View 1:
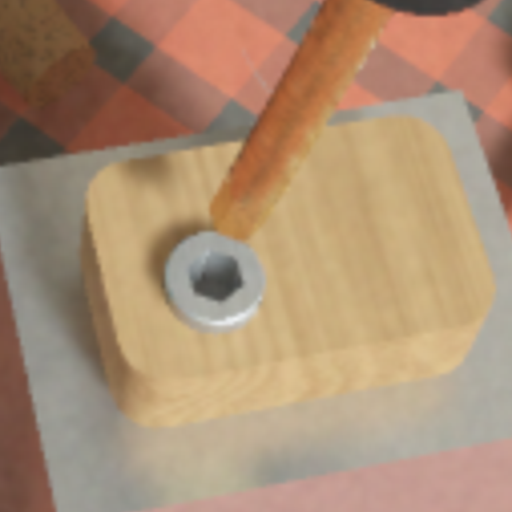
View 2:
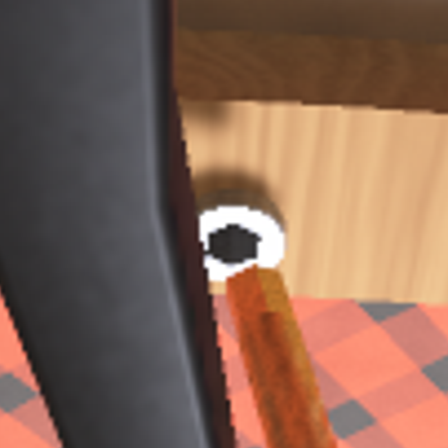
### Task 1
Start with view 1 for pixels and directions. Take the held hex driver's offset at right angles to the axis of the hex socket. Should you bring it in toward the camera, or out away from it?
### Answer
In toward the camera
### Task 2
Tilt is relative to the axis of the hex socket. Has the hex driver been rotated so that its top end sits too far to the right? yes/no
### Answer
yes
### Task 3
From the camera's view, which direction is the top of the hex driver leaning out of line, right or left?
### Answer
Right
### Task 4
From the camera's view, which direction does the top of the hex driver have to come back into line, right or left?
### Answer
Left
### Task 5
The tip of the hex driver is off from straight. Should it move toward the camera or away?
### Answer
away
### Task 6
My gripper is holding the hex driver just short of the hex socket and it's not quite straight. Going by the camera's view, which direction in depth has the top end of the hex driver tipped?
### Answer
Away from the camera
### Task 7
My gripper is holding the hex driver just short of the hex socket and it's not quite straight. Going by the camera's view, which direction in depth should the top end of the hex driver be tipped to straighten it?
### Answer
Toward the camera
